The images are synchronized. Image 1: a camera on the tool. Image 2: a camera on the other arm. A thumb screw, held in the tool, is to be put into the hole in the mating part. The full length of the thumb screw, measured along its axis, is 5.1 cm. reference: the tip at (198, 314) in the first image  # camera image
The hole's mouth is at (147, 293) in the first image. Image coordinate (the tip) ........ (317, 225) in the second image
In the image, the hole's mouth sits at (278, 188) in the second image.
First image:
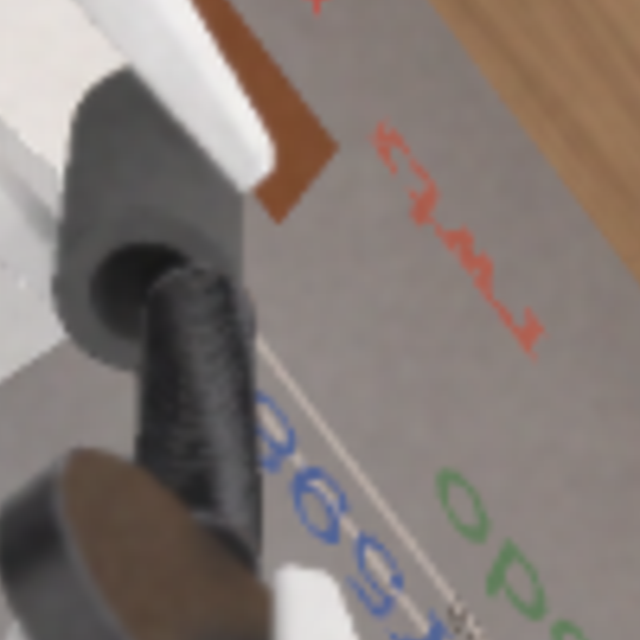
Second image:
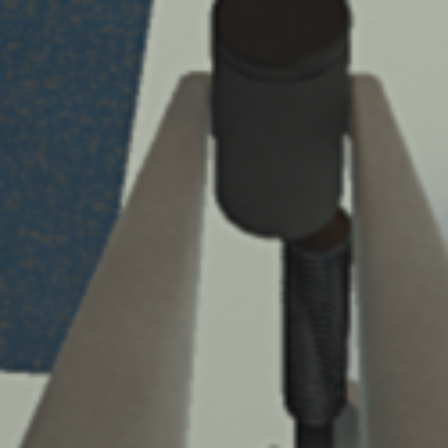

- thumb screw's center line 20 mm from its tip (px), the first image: (197, 463)
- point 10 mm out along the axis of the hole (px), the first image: (143, 362)
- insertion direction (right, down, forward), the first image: [0.01, -0.40, 0.92]
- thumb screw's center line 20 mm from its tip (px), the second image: (315, 335)
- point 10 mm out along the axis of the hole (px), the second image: (277, 247)
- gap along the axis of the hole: 7 mm
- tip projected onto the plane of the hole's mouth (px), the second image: (318, 182)
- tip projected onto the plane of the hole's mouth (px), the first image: (199, 266)
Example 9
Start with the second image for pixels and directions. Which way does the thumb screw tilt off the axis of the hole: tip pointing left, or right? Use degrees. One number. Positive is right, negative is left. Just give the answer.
-1
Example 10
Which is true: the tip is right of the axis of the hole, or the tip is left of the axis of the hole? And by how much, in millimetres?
4 mm right
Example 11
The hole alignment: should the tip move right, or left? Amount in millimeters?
4 mm left
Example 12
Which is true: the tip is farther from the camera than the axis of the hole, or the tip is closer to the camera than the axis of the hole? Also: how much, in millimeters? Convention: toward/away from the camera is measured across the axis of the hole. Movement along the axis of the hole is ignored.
1 mm farther
